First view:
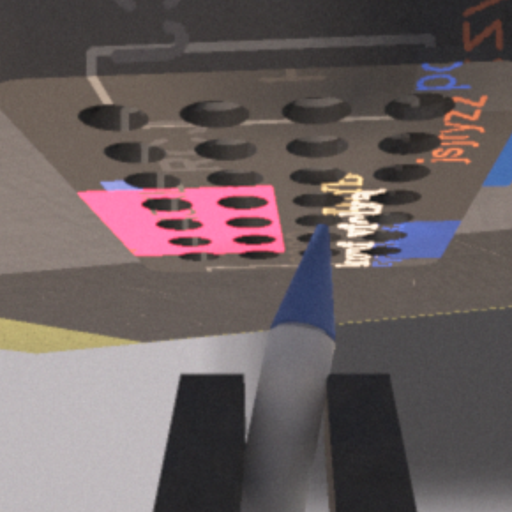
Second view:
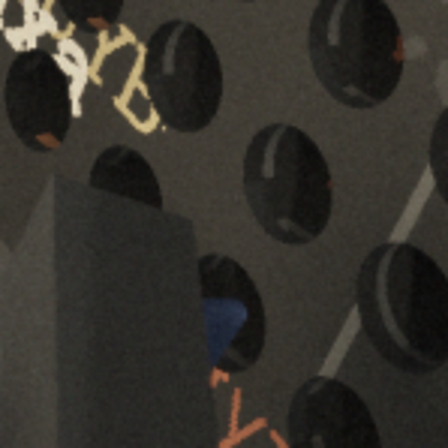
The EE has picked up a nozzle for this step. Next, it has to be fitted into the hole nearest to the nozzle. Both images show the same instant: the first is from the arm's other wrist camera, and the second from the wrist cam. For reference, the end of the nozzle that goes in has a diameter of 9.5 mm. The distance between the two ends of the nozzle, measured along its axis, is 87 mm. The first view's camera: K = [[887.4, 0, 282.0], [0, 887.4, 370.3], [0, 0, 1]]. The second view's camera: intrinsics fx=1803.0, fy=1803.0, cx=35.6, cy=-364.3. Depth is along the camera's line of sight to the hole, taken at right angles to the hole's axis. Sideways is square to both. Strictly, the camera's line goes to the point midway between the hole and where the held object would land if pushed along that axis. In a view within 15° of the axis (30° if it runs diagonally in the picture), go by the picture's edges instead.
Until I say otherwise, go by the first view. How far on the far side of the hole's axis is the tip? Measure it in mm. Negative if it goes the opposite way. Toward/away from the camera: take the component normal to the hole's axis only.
4

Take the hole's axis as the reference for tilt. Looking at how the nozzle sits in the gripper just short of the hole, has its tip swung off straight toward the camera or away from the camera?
Its tip has swung 14° away from the camera.

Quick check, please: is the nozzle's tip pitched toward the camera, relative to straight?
No

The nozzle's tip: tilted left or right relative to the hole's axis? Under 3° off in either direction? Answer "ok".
right

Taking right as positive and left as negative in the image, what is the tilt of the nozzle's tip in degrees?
11°
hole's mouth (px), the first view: [316, 111]
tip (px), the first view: [323, 227]
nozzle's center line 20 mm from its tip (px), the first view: [299, 350]
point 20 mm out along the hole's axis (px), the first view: [319, 245]
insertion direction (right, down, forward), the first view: [-0.02, -0.99, 0.10]
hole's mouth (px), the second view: [405, 307]
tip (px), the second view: [235, 312]
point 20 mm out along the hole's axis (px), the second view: [240, 358]
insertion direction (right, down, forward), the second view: [0.75, 0.05, 0.65]
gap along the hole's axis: 16 mm
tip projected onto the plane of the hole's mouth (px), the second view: [366, 275]
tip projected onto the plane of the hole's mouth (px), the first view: [320, 122]
